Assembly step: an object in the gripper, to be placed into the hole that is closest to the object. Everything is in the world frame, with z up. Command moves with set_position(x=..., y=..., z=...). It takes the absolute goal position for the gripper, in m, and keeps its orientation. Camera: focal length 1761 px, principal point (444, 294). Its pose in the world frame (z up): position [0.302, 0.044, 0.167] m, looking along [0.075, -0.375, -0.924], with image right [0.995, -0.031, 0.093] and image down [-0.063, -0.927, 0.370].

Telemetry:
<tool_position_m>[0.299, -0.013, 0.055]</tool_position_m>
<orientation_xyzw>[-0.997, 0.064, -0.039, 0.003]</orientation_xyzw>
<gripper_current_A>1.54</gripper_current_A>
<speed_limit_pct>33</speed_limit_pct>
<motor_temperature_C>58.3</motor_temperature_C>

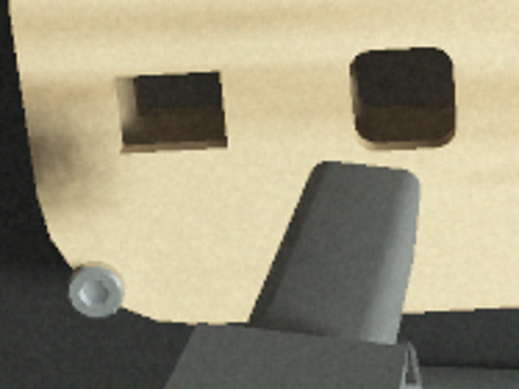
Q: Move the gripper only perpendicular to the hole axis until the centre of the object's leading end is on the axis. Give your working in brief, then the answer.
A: Now at [0.299, -0.013, 0.055]
Move by [0.004, 0.000, 0.000]
x: 0.299 + 0.004 = 0.303
y: -0.013 + 0.000 = -0.013
z: 0.055 + 0.000 = 0.055
Answer: set_position(x=0.303, y=-0.013, z=0.055)
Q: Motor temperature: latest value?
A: 58.3 C
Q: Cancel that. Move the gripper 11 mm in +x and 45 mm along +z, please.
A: set_position(x=0.310, y=-0.013, z=0.100)
